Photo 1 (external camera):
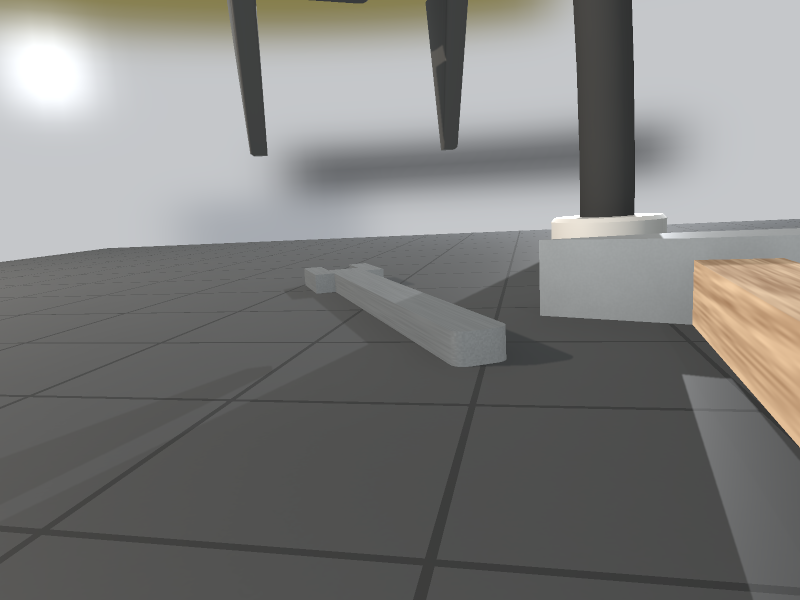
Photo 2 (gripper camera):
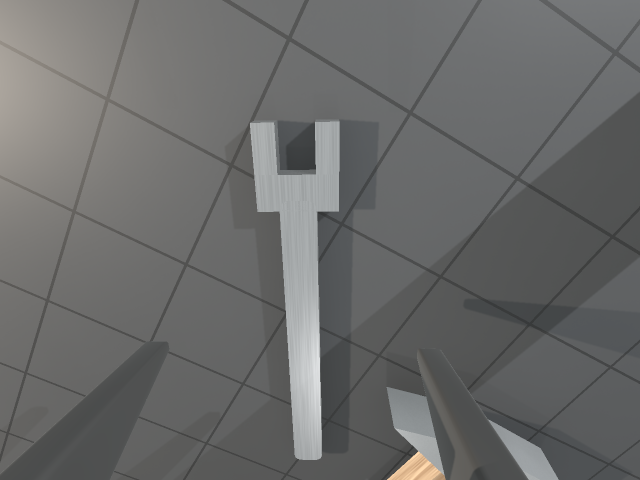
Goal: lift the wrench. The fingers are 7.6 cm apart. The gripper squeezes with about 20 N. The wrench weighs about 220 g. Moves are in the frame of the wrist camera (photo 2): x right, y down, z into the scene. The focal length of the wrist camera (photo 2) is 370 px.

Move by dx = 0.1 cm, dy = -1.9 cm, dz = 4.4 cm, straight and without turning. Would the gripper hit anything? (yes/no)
no
